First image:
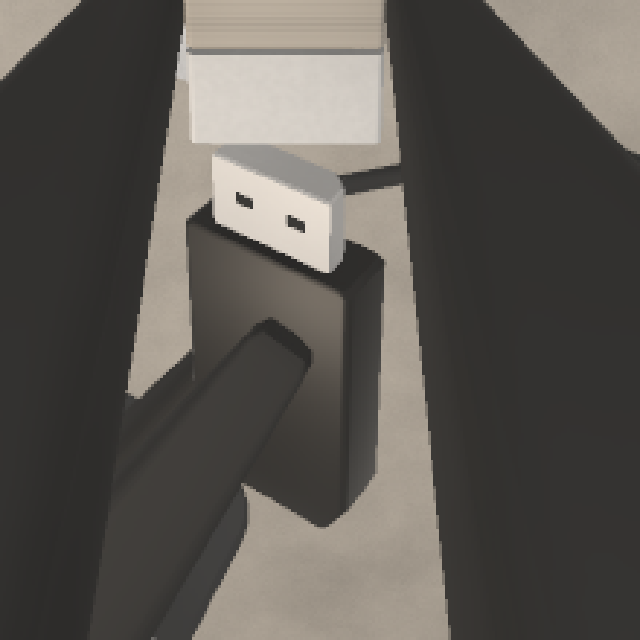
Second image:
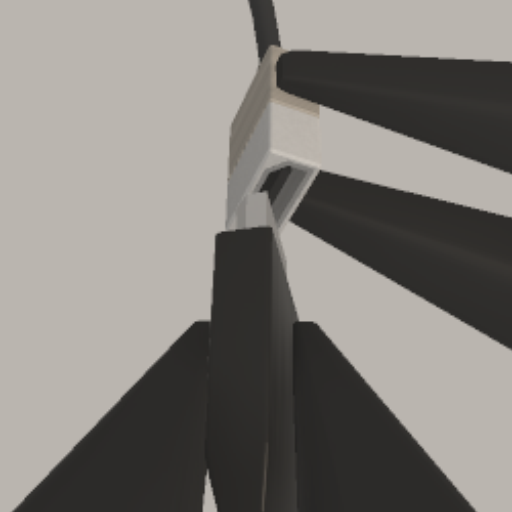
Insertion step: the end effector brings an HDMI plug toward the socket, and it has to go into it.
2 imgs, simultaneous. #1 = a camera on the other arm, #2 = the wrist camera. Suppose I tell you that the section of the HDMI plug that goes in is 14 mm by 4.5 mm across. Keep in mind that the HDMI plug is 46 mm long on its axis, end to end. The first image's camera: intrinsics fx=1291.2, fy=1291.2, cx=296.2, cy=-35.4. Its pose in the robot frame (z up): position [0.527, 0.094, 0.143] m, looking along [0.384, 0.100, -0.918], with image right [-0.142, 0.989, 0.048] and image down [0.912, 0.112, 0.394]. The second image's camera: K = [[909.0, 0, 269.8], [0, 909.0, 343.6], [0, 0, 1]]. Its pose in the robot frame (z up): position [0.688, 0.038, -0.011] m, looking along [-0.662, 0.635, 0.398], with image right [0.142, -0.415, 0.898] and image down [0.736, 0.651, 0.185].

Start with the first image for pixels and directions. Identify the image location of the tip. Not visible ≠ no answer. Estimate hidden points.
[282, 165]
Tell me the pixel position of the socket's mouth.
[286, 121]
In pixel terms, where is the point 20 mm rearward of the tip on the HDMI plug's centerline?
[283, 317]
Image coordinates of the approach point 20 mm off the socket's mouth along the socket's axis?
[288, 282]
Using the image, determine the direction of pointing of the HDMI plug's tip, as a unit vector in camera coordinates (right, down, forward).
[0.00, -0.88, -0.48]
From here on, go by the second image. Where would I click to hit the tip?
[261, 229]
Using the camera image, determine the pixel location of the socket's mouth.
[271, 201]
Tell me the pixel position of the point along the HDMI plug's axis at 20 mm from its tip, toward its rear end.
[258, 346]
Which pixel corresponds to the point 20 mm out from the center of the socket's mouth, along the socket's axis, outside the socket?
[270, 311]
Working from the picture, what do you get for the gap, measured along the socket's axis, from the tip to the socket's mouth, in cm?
0.65
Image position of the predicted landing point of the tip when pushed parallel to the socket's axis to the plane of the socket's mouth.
[261, 195]
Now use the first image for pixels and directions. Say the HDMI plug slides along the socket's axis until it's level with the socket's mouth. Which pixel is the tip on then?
[281, 110]
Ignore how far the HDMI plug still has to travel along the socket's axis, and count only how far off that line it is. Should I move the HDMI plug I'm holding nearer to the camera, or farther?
I should move it nearer.
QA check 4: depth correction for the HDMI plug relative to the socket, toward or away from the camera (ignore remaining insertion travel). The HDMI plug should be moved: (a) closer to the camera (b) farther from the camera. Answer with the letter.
a
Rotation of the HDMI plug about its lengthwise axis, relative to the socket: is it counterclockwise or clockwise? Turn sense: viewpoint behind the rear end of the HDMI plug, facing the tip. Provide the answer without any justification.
Counterclockwise
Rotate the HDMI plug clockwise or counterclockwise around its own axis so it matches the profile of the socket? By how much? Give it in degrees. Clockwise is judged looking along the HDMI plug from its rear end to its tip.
34° clockwise
